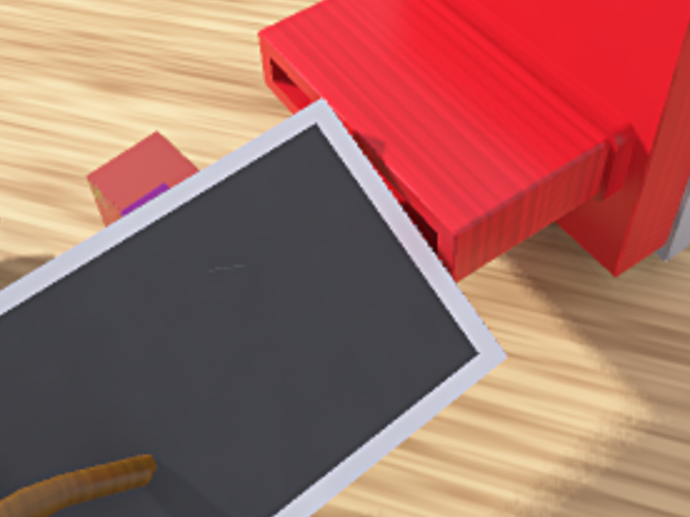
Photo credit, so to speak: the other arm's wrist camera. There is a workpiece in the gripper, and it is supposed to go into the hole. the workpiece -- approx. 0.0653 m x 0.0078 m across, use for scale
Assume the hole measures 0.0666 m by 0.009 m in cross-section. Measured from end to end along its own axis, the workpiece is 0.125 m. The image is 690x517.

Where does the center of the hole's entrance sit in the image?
(346, 149)
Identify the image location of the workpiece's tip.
(407, 226)
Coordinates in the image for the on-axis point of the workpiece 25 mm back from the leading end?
(314, 291)
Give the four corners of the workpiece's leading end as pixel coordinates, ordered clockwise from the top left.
(324, 96), (508, 356), (493, 360), (316, 109)
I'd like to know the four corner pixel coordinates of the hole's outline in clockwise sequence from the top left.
(269, 55), (438, 233), (436, 258), (272, 81)
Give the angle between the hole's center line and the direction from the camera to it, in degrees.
70
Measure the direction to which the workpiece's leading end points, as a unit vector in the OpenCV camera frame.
[0.80, -0.47, 0.37]
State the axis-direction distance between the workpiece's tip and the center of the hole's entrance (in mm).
2.3
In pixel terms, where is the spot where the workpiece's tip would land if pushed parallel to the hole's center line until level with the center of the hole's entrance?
(416, 221)
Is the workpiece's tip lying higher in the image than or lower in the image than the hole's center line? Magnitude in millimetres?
21.5 mm lower
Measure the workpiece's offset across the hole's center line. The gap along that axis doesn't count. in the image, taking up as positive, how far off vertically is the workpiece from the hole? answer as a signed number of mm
-21.5 mm
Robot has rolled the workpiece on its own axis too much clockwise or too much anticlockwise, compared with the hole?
clockwise
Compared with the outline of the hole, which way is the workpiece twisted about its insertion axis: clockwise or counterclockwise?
It's twisted clockwise.
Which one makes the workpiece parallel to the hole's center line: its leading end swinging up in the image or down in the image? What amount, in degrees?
3 degrees down
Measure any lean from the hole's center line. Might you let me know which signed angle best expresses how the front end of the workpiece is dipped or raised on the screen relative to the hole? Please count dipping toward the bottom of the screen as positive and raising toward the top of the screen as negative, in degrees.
-3°
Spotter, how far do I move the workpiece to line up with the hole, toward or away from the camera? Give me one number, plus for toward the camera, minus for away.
-14.9 mm
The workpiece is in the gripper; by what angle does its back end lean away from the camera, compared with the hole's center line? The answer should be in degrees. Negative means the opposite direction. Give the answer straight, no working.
-2
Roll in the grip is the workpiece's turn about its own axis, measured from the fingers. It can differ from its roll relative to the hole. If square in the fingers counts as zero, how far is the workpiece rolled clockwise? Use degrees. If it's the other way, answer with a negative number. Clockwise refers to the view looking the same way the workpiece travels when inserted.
27
